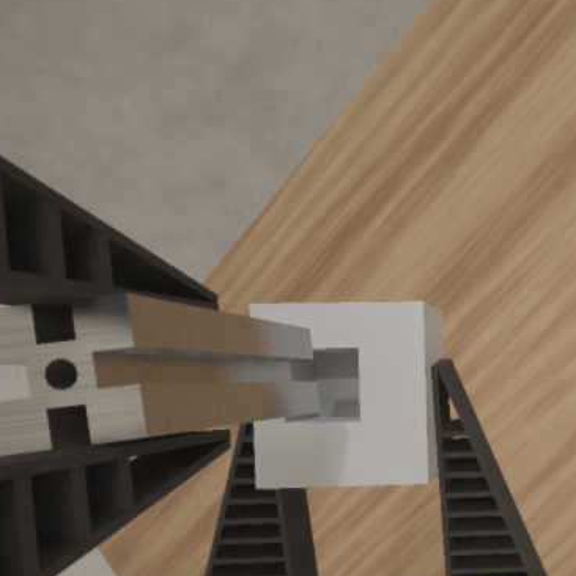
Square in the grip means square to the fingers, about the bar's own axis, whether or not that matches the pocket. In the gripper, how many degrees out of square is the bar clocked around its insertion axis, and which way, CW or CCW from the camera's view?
3° CCW
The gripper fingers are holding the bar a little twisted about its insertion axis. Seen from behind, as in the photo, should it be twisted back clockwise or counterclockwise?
Clockwise
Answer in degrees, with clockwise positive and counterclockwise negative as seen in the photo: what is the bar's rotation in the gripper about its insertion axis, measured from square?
-3°
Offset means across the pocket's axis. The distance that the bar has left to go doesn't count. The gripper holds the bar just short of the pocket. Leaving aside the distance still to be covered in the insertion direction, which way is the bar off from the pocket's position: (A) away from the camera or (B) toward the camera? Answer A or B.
A
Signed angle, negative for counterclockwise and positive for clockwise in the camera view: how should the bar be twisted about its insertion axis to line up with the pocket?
6°
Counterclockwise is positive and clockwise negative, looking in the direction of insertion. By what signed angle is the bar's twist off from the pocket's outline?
+6°
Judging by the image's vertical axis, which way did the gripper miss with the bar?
Up
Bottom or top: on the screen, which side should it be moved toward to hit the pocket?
bottom
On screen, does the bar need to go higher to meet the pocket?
No
